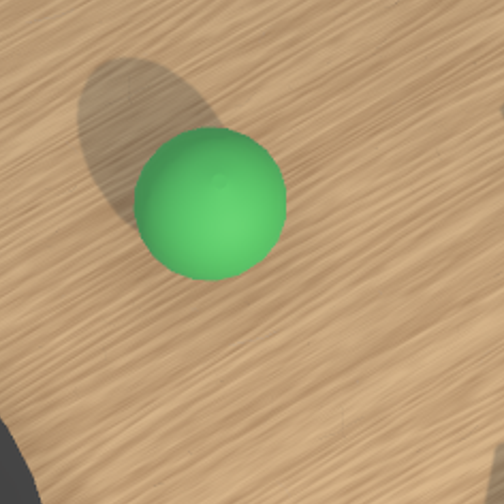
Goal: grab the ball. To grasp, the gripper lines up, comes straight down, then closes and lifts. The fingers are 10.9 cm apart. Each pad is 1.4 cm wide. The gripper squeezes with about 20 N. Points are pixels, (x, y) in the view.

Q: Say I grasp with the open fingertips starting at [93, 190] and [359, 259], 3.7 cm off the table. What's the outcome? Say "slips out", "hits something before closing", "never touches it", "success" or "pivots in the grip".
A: success
